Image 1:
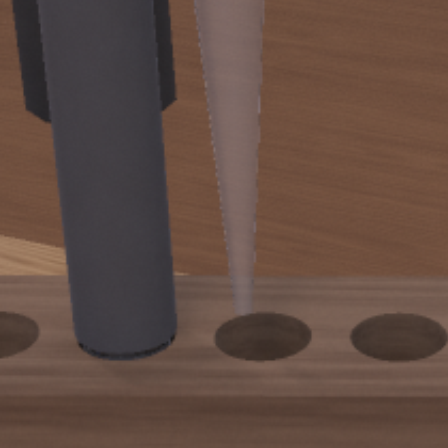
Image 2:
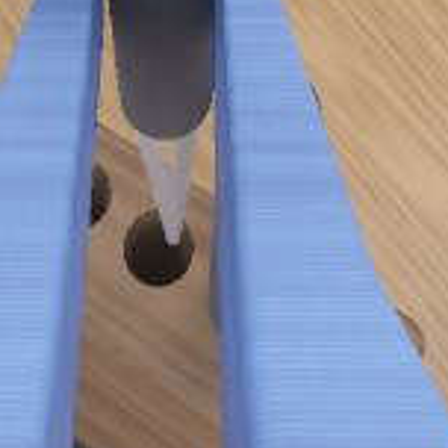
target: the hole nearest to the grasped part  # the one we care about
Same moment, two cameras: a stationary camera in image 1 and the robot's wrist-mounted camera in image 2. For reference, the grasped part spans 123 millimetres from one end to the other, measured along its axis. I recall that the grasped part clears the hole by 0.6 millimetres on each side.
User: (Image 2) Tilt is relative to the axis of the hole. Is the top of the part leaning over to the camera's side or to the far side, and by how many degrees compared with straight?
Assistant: To the camera's side, 2 degrees.
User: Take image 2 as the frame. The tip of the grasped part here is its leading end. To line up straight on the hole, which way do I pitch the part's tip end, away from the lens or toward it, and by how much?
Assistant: Toward the lens, 2°
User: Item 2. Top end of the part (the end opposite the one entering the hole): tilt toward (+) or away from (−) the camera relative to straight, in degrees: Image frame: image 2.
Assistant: 2°
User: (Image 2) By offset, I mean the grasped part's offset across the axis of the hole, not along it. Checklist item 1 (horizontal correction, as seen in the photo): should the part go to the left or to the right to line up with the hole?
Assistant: Left
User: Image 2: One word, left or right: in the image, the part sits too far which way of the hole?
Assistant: right
